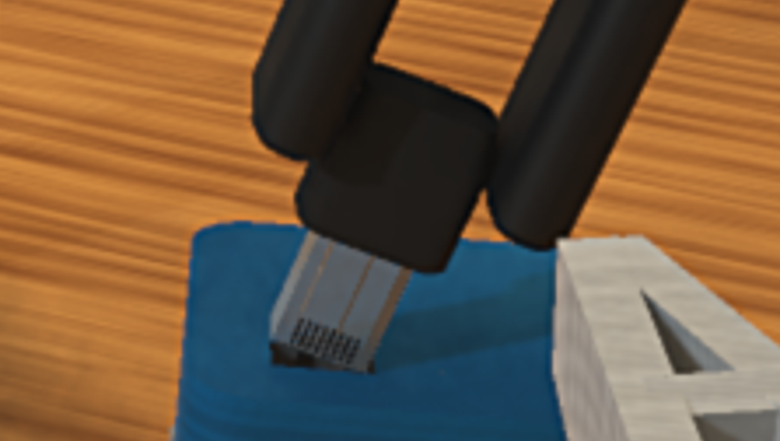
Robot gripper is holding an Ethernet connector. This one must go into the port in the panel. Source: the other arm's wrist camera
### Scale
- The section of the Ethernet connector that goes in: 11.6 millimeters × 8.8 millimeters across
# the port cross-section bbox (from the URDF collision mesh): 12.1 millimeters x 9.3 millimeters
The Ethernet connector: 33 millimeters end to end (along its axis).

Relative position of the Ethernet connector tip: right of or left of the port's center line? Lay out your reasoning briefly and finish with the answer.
Bottom at (316, 345), port at (322, 357)
Gap along the axis ≈ 1.9 mm
Pushed straight in, it lands at (315, 360)
Its miss has a component of 6.4 px left
Scale that way ≈ 8.61 px/mm
Offset = 6.4 / 8.61 = 0.7 mm
Answer: Left
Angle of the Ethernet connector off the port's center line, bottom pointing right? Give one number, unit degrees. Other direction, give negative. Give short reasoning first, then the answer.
Bottom at (316, 345)
30 mm back along its center line: (420, 120)
If it were straight, that would be at (344, 99)
The difference has a component of 78.5 px right
At about 9.0 px/mm, that's 78.5 / 9.0 = 8.7 mm
Its back end leans asin(8.7 / 30) = 17° that way, so its bottom points left
Answer: -17
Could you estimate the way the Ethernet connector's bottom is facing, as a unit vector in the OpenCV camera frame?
[-0.36, 0.84, 0.41]
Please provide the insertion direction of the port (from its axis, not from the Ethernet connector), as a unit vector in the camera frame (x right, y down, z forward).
[-0.08, 0.91, 0.40]
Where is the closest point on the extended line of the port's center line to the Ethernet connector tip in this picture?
(323, 342)
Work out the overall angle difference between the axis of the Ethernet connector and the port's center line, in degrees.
17°
